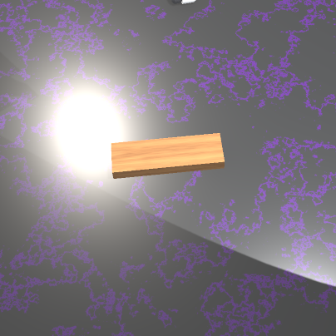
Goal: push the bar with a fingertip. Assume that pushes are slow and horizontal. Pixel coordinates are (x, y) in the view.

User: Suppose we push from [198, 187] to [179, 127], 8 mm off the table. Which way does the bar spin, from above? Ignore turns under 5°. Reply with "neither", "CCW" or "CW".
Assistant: CCW
